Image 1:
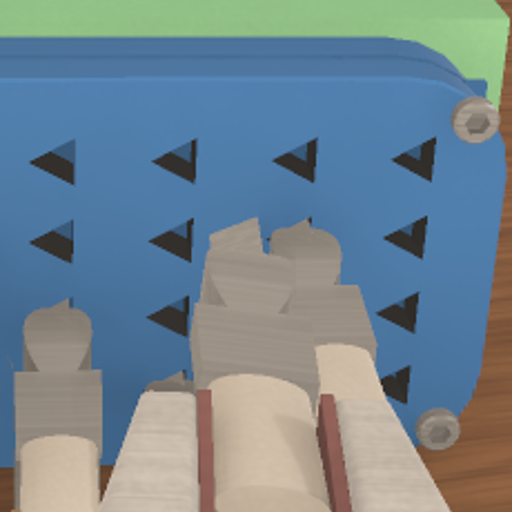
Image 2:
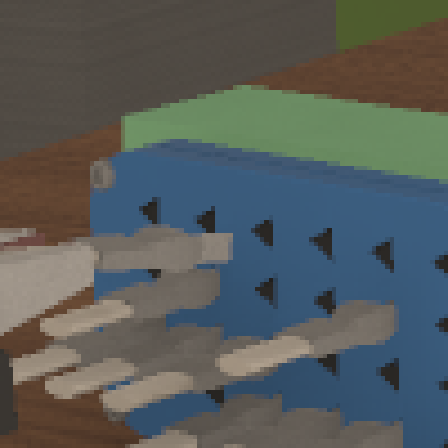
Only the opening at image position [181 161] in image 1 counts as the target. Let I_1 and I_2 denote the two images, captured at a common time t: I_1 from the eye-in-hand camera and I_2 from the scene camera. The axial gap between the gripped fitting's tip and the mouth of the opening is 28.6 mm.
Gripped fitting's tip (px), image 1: (238, 237)
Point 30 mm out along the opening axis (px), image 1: (207, 298)
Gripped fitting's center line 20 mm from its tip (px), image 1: (249, 327)
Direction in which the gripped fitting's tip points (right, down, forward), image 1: [0.01, -0.18, 0.98]
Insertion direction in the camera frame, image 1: [-0.08, -0.32, 0.94]
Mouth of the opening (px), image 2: (324, 243)
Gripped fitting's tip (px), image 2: (225, 244)
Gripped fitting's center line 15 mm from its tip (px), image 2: (160, 249)
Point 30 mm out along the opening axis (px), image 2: (210, 278)
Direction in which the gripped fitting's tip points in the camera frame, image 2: [0.71, -0.01, 0.70]
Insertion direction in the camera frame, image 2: [0.65, -0.16, 0.75]
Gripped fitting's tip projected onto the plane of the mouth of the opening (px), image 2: (334, 211)
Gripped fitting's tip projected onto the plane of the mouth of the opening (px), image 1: (207, 115)
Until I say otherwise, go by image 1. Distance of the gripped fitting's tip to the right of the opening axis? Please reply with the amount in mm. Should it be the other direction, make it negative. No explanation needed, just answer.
5
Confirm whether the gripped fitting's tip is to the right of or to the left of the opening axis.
Right
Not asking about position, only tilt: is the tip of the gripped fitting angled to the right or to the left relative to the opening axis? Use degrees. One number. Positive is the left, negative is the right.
-3
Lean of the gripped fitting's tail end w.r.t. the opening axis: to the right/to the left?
Left
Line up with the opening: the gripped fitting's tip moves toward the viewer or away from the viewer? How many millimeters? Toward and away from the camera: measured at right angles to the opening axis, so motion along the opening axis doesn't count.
6 mm away
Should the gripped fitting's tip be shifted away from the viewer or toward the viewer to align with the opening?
Away
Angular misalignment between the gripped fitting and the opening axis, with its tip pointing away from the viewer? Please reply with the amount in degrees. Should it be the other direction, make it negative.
9
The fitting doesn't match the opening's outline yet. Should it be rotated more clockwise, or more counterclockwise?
It should be rotated more counterclockwise.
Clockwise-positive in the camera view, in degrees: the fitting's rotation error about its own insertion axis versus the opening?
6°
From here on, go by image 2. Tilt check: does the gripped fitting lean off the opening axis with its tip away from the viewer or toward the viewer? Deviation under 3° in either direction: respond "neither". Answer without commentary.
neither
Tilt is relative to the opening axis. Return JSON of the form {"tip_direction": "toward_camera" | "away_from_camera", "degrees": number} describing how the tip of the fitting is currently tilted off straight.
{"tip_direction": "toward_camera", "degrees": 2}
